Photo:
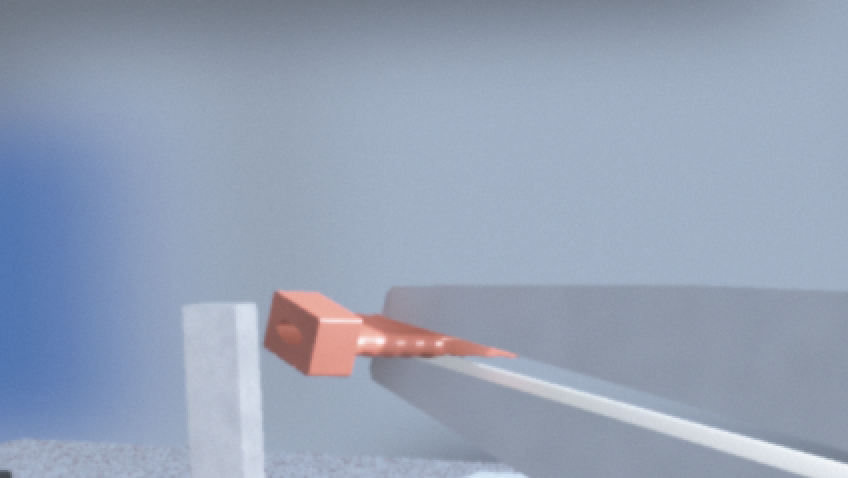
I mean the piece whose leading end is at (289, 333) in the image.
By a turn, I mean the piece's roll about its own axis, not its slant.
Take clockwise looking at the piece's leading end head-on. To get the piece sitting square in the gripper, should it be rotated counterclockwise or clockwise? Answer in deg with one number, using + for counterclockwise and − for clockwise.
+6.0

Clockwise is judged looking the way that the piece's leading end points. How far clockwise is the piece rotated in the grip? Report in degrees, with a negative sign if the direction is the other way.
-6.0
